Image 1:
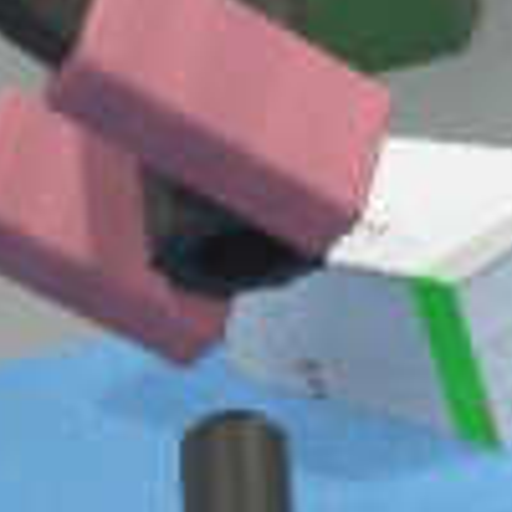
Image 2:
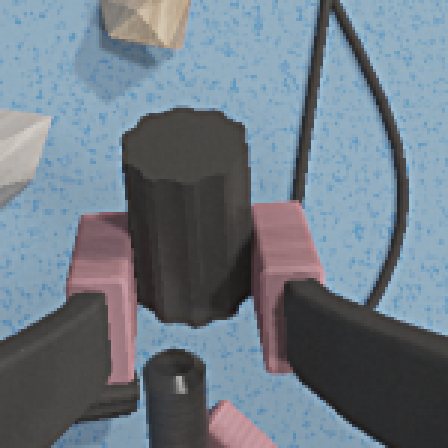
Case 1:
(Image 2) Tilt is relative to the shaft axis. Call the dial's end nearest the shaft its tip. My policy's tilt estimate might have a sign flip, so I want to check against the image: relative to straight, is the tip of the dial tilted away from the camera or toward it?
The tip is tilted away from the camera.
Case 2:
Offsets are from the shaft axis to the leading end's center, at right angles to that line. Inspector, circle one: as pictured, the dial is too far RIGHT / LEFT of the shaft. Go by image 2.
Right
